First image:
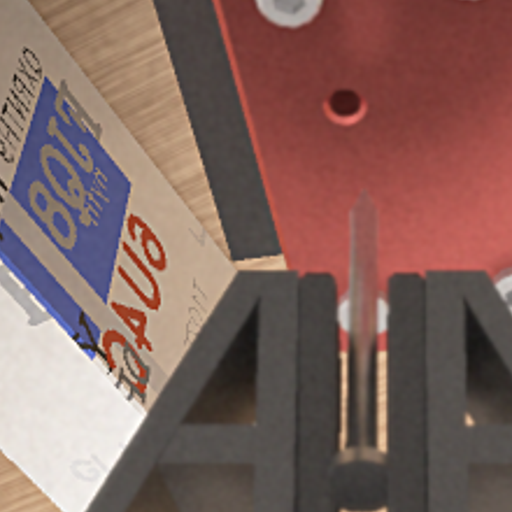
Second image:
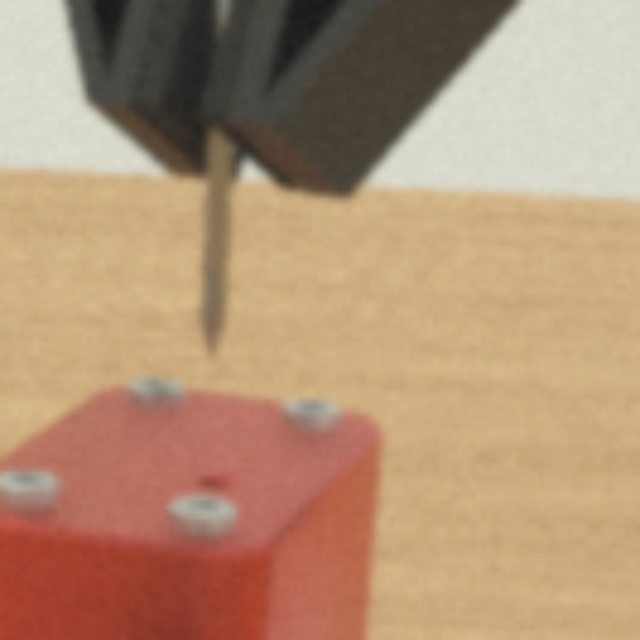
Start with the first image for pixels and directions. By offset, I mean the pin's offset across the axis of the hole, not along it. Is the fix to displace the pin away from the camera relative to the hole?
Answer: No
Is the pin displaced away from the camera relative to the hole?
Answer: Yes
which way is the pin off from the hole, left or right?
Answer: right
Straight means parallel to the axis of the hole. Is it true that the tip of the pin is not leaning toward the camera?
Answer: Yes
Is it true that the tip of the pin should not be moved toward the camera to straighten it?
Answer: No
